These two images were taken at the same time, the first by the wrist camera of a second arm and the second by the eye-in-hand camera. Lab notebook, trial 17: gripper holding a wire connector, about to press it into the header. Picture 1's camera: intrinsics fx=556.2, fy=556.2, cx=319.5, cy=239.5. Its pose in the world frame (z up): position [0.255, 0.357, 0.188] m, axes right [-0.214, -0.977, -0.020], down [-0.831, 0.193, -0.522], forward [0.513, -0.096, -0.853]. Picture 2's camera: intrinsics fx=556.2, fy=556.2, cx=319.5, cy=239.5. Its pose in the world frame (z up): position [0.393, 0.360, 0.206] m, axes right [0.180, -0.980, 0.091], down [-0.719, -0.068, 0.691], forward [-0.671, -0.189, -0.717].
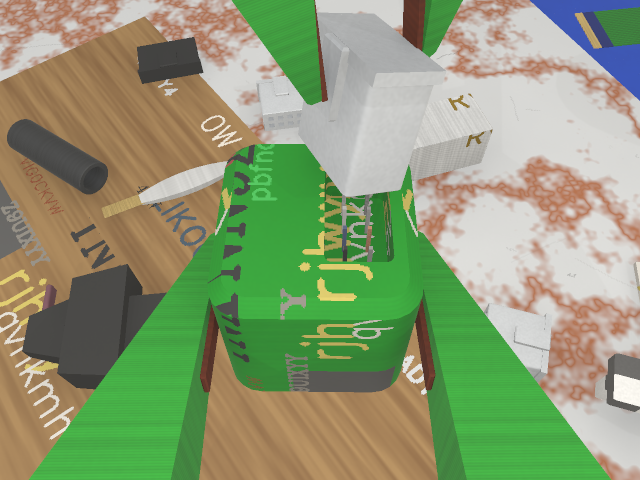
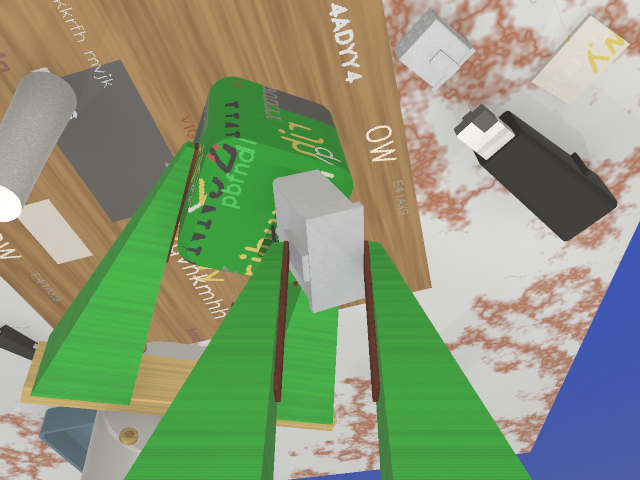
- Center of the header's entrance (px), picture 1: [357, 211]
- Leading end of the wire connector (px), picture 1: [347, 160]
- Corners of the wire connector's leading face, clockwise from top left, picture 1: [295, 133], [349, 129], [403, 191], [344, 199]
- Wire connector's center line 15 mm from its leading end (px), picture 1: [366, 78]
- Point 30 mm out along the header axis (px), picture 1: [370, 61]
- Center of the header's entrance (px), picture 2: [292, 230]
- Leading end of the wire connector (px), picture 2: [299, 214]
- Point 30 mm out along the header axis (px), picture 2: [307, 327]
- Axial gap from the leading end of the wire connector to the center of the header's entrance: 4.1 mm
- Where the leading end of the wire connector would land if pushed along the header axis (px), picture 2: [297, 203]
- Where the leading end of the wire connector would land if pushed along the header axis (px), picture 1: [346, 177]

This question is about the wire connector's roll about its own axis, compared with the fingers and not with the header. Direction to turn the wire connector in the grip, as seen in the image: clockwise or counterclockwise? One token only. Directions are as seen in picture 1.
clockwise

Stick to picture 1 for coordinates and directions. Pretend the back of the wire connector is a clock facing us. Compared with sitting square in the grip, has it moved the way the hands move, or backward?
It has moved backward, 3°.

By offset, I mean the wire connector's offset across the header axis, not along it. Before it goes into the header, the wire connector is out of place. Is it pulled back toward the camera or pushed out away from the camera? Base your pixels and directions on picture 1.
Pushed out

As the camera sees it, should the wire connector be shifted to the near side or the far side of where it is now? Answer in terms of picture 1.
the near side

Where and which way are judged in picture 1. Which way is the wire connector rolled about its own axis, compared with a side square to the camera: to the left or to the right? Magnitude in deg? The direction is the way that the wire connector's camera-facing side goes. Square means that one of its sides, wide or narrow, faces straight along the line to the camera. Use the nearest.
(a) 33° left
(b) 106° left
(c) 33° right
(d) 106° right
c

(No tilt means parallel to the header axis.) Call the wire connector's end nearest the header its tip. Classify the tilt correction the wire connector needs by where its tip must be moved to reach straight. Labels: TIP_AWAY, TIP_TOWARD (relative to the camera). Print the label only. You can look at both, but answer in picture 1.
TIP_AWAY

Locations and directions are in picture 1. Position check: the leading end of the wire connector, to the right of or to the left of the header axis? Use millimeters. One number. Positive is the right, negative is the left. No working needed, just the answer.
-2.4

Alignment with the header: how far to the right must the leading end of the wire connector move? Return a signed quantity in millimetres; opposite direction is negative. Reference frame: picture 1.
2.4

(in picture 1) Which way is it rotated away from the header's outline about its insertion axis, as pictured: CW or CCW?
CCW

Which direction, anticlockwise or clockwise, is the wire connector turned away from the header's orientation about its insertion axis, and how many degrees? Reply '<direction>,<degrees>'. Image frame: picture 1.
anticlockwise,24

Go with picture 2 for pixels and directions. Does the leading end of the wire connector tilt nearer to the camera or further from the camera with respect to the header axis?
Further
